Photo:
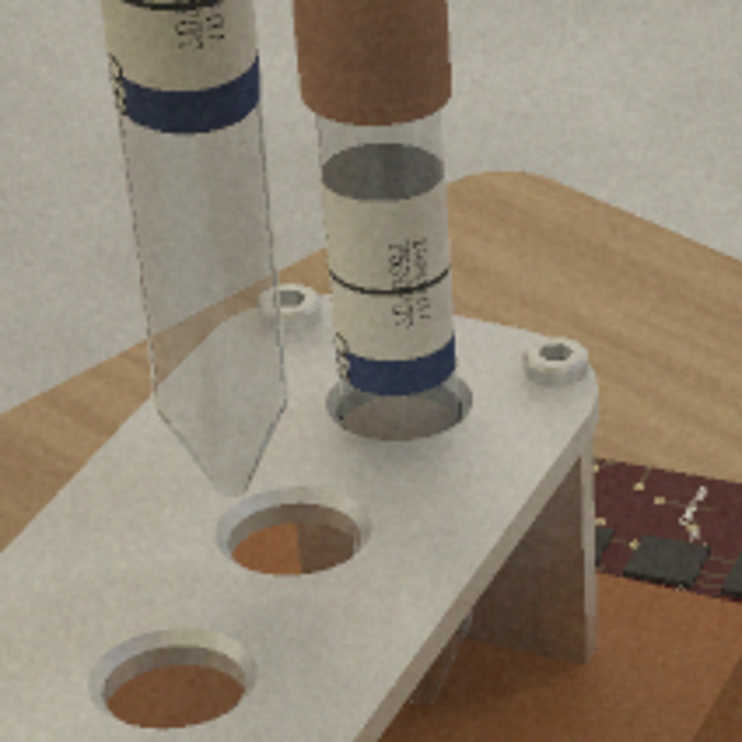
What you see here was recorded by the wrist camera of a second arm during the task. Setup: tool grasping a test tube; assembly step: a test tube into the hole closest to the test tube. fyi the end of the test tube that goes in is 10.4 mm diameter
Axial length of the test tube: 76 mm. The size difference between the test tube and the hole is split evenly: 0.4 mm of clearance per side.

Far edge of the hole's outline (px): (289, 493)
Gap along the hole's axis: 0.0068 m
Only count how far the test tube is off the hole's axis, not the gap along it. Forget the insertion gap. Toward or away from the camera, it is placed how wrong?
Too much toward the camera
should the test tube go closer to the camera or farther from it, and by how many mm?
farther from the camera, 2.9 mm
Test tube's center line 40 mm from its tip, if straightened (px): (175, 24)
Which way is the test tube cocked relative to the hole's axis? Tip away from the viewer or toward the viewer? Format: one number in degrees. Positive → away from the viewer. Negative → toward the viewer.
8
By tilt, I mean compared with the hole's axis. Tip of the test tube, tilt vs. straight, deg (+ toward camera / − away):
-8°
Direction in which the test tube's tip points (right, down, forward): [-0.08, 0.65, 0.75]
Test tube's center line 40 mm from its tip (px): (184, 62)
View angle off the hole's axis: 56°
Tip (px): (231, 486)
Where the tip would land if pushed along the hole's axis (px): (240, 555)
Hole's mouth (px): (293, 530)
